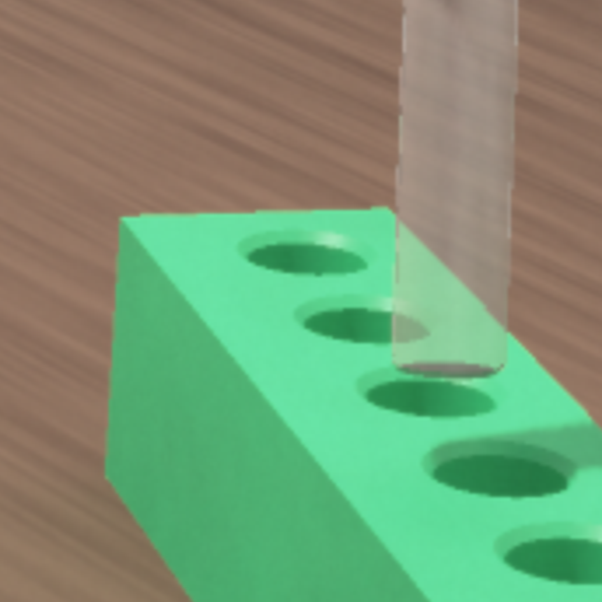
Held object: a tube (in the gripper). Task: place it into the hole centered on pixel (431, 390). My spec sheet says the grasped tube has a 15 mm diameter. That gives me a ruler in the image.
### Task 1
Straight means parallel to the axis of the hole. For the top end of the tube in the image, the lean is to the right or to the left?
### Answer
left

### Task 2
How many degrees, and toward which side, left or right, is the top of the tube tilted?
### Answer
2 degrees, left

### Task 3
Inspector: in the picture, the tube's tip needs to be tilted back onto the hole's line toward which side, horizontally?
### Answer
Left

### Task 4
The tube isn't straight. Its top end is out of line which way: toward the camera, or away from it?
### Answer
away

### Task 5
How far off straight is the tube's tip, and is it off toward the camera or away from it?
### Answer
10°, toward the camera

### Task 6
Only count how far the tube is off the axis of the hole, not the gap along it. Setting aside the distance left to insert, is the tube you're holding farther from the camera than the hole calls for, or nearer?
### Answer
Nearer

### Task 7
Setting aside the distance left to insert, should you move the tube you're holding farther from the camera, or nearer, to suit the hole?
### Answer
Farther

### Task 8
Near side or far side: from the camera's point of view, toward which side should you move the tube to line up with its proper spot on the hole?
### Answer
Far side

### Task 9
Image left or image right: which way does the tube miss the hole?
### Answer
Image right
